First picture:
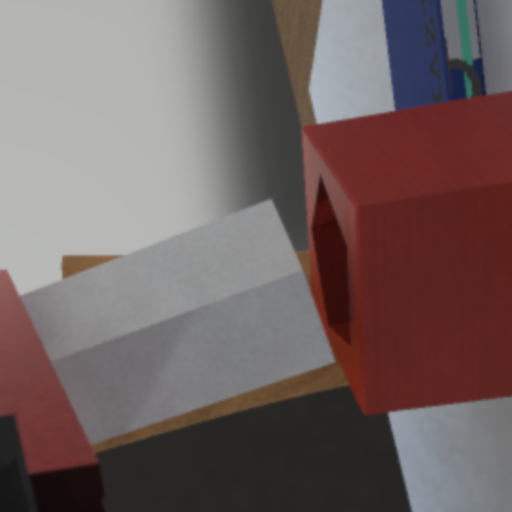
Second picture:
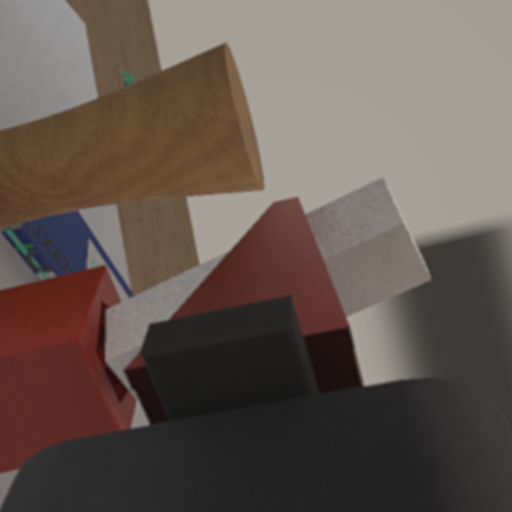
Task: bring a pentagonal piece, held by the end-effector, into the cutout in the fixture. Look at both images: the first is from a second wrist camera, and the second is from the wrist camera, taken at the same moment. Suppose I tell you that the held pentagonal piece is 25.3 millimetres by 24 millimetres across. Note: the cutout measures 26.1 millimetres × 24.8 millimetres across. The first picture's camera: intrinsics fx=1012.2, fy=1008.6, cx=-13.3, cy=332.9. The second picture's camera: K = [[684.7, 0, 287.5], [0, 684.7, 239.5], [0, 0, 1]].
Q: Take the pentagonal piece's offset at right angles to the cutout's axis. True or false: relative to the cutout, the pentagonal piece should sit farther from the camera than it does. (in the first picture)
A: True
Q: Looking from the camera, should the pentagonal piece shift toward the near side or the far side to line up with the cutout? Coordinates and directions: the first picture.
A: Far side
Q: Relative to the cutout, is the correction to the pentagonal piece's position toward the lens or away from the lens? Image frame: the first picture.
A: Away from the lens
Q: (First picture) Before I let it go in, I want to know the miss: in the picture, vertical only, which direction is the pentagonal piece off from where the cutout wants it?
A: Down
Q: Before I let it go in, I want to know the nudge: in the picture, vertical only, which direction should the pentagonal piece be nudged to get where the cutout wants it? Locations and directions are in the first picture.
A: Up
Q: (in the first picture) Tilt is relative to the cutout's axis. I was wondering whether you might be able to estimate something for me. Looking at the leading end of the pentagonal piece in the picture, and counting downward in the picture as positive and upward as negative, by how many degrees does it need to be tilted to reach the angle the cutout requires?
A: +12.1°
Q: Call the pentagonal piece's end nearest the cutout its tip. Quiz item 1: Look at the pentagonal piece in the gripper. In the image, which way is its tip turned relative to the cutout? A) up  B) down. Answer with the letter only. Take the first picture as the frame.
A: A
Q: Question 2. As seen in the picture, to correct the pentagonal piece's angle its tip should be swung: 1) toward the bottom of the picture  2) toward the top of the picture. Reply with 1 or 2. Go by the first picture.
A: 1
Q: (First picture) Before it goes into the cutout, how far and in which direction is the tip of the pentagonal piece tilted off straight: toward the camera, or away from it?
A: 6.1° toward the camera
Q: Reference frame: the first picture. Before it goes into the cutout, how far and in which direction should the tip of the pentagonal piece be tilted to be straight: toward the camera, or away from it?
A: 6.1° away from the camera
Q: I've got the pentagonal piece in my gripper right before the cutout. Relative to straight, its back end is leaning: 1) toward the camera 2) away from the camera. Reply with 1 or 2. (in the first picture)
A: 2
